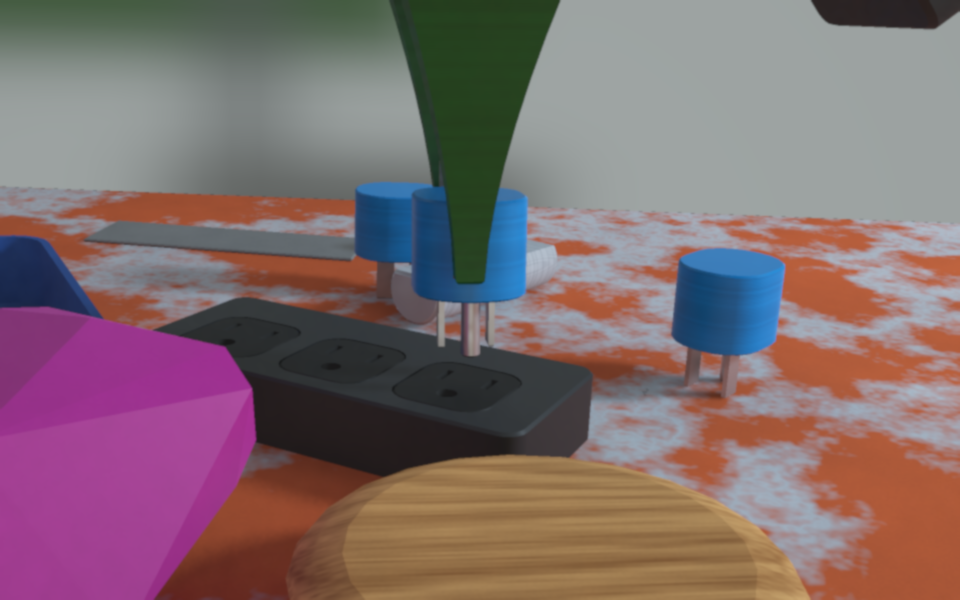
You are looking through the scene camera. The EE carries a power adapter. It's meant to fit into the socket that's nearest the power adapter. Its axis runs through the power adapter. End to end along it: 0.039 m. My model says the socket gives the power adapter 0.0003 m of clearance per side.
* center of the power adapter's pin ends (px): (467, 349)
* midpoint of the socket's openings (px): (457, 385)
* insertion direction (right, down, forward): [-0.05, 0.96, 0.29]
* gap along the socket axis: 8.4 mm
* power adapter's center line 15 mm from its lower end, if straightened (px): (469, 292)
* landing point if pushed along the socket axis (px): (465, 380)
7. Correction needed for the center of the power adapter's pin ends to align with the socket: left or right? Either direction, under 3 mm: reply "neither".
neither
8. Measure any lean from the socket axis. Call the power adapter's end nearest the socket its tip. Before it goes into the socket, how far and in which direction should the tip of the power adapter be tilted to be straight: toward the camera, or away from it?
5° away from the camera
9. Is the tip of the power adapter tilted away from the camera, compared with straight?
No
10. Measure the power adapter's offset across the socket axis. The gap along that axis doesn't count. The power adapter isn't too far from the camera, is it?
Yes, it is.
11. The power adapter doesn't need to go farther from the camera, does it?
No, it doesn't.
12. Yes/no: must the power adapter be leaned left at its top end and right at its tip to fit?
no
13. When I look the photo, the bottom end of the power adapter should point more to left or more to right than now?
left
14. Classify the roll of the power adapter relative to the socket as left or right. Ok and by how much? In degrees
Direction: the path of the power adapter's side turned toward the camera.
right, 33 degrees
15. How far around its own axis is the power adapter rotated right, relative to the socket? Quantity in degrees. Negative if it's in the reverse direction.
+33
